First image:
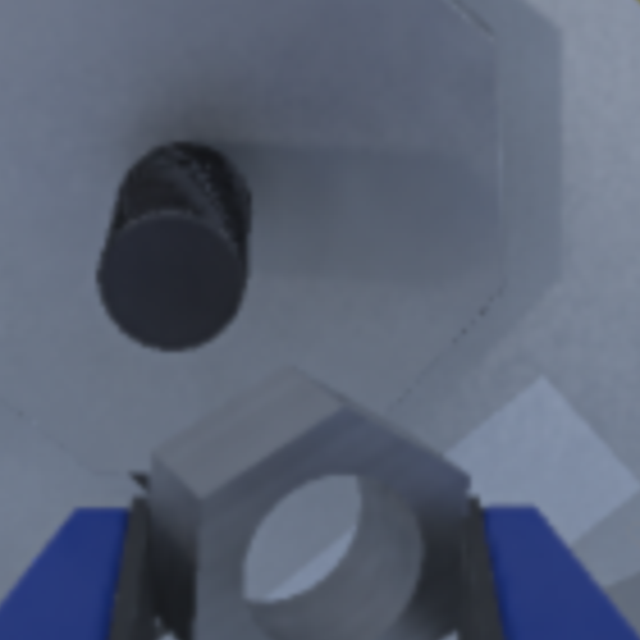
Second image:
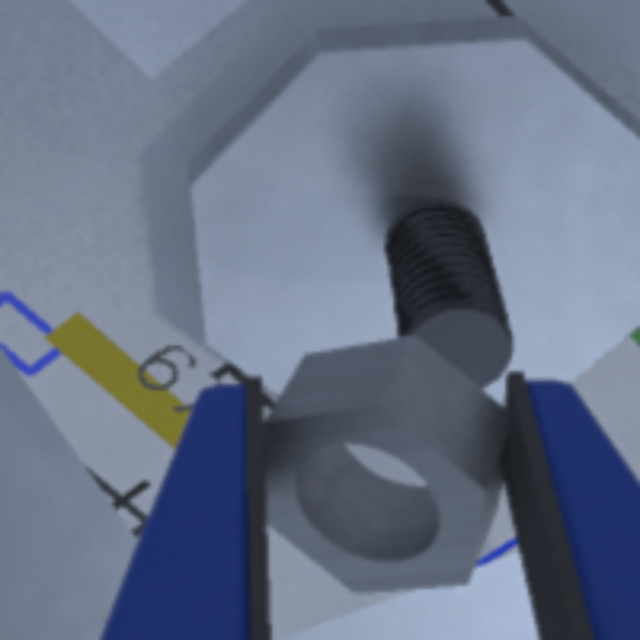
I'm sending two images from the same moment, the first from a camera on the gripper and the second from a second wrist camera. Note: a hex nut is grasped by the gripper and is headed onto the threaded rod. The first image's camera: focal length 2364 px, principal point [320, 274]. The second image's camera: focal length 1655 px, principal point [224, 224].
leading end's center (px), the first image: [276, 514]
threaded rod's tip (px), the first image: [171, 283]
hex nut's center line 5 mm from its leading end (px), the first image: [309, 544]
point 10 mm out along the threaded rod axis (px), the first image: [162, 334]
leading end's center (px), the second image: [402, 429]
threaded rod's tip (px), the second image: [458, 353]
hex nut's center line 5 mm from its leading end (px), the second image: [381, 472]
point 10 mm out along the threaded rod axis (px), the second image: [473, 424]
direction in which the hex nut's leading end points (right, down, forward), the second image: [0.38, -0.52, 0.76]
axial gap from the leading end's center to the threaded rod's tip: 20.0 mm
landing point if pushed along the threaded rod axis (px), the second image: [380, 281]
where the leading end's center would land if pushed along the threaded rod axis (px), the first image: [279, 392]
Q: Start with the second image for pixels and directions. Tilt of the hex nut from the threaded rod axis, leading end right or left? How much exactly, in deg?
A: 22.7° right
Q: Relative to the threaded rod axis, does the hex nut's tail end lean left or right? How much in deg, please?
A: 22.7° left
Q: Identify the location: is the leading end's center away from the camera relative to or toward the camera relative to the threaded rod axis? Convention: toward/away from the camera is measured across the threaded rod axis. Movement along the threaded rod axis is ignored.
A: toward
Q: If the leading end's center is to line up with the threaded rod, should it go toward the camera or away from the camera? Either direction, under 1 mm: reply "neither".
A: away
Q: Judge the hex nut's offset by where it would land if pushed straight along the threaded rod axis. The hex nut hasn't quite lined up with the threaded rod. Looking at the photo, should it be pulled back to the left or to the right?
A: It should be pulled back to the right.
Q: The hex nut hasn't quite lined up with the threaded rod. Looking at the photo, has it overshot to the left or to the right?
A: It has overshot to the left.
